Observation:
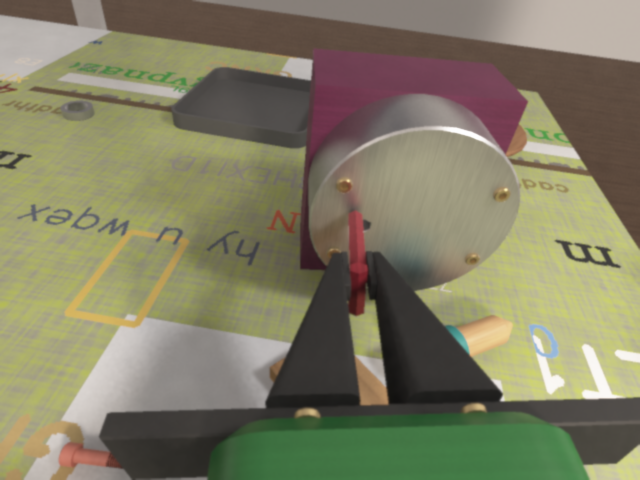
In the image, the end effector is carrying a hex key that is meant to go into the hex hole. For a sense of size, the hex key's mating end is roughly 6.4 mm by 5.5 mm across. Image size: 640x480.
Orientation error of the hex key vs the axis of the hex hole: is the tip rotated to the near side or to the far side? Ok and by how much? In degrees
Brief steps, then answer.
If it were straight, the hex key would be seen about 39° from end-on
It's seen about 28° from end-on
Its back end leans 39 - 28 = 11° to the near side, so its tip points to the far side
=> 11° to the far side
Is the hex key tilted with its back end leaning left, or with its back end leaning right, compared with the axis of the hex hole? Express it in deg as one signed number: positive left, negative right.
3
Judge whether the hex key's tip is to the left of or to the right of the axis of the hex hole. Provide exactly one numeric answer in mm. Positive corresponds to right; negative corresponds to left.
-2.8
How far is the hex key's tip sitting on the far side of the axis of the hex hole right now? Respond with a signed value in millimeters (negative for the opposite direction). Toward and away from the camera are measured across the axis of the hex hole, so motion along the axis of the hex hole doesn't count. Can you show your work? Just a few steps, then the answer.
Tip at [355, 216], hex hole at [363, 226]
Gap along the axis ≈ 2.5 mm
Pushed straight in, it lands at [354, 213]
Its miss has a component of 14.2 px to the near side
Scale that way ≈ 1.86 px/mm
Offset = 14.2 / 1.86 = 7.6 mm
=> -7.6
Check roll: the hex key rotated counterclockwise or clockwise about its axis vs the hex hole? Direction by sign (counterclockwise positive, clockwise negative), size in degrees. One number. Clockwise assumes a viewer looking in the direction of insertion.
5
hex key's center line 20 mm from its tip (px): [356, 242]
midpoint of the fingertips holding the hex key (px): [355, 258]
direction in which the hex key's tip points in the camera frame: [0.05, -0.51, 0.86]
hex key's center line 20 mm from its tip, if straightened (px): [360, 250]
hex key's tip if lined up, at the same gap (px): [364, 229]
